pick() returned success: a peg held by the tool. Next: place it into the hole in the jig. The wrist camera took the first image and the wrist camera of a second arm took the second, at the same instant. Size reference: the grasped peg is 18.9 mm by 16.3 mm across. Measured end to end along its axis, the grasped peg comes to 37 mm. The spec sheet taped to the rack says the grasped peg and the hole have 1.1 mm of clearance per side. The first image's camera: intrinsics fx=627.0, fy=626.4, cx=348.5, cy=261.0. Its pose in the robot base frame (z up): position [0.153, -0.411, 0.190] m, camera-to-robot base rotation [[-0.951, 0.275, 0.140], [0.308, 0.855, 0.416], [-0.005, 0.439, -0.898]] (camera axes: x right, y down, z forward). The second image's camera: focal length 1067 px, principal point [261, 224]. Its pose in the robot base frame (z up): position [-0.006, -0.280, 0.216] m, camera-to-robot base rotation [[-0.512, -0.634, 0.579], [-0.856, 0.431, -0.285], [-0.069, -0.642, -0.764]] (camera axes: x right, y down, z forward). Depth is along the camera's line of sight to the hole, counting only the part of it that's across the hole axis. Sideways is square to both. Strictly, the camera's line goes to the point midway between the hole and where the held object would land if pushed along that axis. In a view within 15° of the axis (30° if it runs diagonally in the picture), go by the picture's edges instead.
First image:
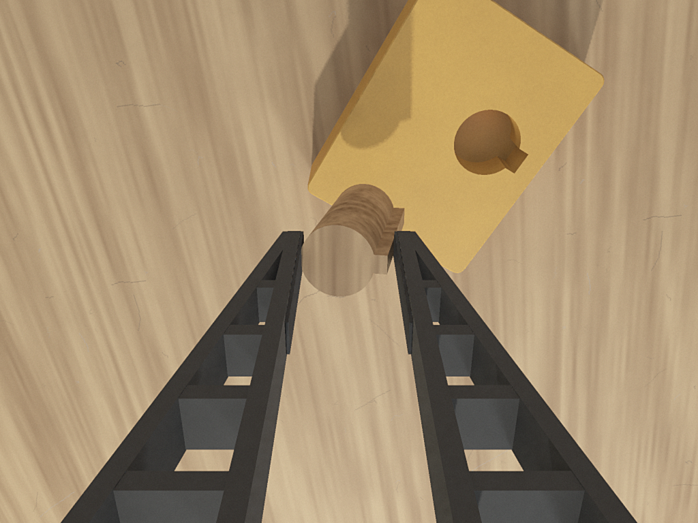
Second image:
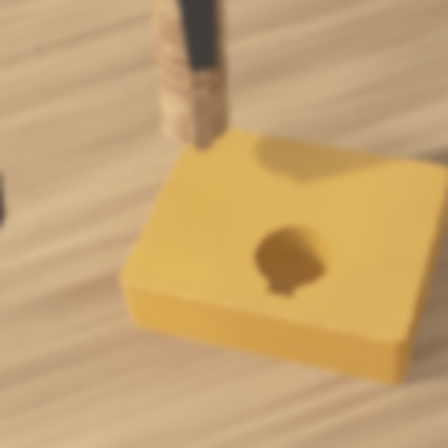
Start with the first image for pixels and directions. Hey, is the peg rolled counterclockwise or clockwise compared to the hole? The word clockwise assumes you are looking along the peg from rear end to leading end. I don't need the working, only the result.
counterclockwise
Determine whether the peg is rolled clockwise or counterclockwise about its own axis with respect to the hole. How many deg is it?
counterclockwise, 31°
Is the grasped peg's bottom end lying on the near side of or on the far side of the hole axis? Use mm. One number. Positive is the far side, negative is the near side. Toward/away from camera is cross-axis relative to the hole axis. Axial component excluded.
2.3
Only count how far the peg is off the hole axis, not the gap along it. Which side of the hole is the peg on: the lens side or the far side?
the far side
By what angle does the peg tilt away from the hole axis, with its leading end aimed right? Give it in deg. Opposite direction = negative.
7
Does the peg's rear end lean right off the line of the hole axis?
no
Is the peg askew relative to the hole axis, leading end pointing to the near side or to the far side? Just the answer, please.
far side
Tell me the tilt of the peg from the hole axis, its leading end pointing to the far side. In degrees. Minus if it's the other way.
9
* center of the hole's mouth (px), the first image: [487, 143]
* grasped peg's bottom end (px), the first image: [364, 213]
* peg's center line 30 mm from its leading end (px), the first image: [343, 250]
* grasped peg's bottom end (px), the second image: [196, 125]
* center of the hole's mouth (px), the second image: [293, 255]
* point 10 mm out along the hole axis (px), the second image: [291, 228]
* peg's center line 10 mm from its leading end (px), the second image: [194, 91]
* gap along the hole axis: 14.9 mm
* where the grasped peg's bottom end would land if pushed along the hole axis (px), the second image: [203, 167]
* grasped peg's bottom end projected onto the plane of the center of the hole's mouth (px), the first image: [363, 194]
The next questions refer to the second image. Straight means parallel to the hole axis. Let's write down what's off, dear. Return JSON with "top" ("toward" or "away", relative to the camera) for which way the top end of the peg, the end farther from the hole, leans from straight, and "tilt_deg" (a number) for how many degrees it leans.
{"top": "away", "tilt_deg": 11}
